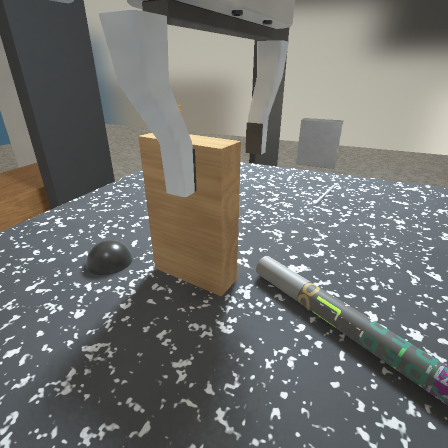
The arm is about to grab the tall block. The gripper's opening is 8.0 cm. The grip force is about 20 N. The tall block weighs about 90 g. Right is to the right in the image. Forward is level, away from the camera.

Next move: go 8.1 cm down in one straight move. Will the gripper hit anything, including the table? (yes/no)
yes
